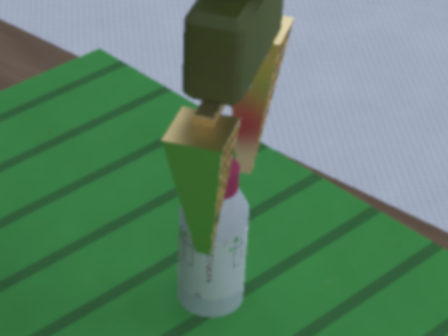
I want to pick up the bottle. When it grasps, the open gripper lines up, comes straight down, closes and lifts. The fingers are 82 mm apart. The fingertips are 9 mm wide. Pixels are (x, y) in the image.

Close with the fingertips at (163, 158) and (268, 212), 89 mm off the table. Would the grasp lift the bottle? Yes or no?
Yes
